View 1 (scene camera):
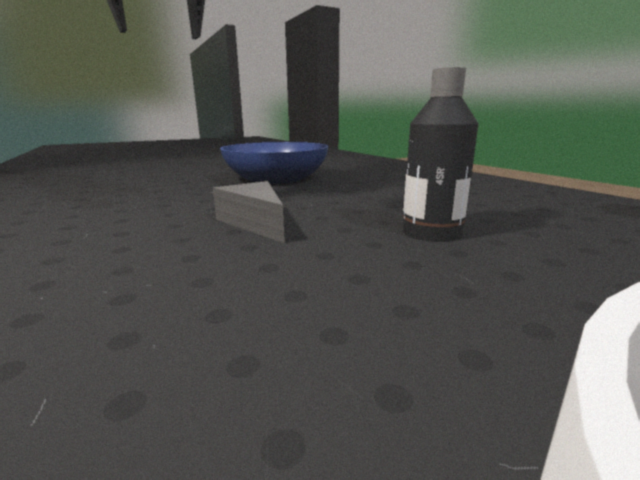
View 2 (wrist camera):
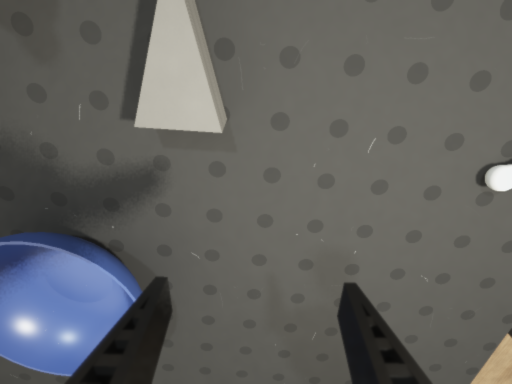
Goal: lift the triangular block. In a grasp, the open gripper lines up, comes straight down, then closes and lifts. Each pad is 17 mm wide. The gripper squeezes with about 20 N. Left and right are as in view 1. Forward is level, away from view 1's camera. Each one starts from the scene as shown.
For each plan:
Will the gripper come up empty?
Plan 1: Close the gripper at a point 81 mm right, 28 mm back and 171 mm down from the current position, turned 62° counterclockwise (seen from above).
Yes.
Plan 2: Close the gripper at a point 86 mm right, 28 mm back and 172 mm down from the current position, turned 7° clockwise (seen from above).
No.
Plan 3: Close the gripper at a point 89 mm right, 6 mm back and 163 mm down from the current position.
Yes.
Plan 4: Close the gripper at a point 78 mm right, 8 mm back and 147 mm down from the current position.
Yes.
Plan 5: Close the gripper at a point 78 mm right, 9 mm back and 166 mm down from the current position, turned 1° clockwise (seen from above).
No.
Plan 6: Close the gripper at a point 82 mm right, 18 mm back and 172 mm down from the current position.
No.
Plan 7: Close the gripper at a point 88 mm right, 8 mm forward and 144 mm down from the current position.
Yes.
